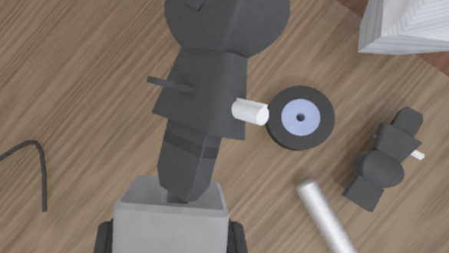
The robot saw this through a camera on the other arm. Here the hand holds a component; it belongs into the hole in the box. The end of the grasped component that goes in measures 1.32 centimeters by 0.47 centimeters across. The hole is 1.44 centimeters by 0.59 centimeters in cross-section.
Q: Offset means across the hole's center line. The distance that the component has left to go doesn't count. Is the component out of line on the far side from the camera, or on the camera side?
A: On the camera side, 9.9 mm.
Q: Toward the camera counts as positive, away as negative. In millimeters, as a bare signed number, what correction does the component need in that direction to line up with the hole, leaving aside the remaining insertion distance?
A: -9.9
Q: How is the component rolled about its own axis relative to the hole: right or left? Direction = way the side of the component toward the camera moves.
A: right
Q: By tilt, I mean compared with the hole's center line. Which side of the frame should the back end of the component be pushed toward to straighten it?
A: Left
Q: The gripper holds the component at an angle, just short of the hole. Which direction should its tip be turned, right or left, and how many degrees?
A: Right, 10 degrees
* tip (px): (177, 193)
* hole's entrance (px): (177, 193)
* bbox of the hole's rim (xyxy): [162, 185, 189, 203]
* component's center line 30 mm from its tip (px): (211, 56)
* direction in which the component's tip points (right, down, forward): [-0.23, 0.96, 0.14]
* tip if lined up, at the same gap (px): (177, 181)
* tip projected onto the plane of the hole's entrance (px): (176, 206)
